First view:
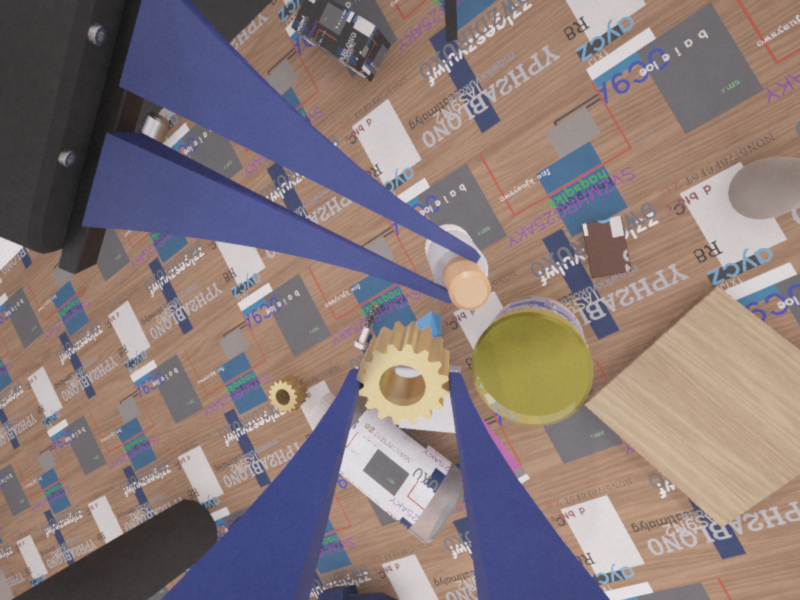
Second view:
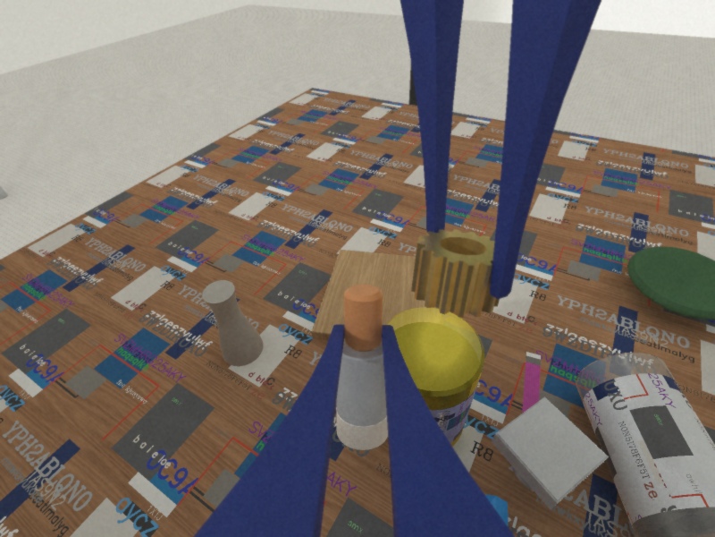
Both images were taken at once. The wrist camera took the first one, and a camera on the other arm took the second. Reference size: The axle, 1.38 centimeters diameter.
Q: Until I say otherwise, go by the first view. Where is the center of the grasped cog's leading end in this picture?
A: x=408, y=359

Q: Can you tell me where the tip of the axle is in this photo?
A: x=470, y=292

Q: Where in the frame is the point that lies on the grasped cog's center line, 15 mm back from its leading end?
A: x=403, y=382

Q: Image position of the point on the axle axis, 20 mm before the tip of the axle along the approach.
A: x=482, y=316

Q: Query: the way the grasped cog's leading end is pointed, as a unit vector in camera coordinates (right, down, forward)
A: [0.12, -0.34, 0.93]

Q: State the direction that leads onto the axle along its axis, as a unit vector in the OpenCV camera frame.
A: [-0.02, -0.36, 0.93]

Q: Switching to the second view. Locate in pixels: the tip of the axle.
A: x=363, y=289

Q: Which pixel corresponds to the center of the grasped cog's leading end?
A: x=453, y=293

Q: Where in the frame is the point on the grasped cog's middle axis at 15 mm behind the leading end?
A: x=461, y=252

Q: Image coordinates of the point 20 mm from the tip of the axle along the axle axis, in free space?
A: x=363, y=234

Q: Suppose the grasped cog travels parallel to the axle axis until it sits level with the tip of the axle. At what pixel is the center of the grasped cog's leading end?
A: x=453, y=299

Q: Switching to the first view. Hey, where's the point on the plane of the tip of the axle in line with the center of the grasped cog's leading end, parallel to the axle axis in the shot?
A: x=407, y=356

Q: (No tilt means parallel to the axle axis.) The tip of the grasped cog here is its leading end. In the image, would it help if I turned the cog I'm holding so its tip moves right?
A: No

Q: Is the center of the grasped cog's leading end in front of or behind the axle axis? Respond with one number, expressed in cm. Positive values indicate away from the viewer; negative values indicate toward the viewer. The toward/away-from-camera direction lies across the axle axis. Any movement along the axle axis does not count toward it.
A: +1.75

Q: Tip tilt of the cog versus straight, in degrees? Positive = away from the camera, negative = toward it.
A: +3°

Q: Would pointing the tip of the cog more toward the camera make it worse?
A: No

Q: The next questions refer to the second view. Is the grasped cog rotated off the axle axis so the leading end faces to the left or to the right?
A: left

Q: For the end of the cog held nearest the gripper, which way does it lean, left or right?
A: right
